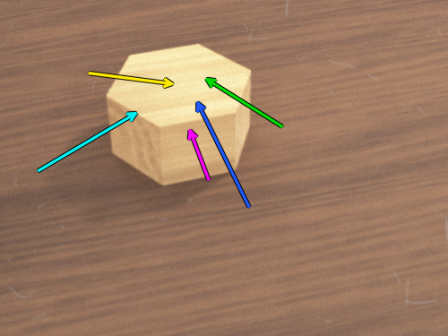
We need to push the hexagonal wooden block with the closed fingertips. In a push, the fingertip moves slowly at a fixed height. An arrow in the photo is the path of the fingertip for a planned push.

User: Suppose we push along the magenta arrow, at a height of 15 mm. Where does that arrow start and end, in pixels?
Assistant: From (208, 179) to (190, 130)

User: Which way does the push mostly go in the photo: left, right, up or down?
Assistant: up

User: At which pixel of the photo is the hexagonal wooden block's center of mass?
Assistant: (181, 111)

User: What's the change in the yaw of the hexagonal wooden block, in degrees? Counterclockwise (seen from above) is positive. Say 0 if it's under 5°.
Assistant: 0
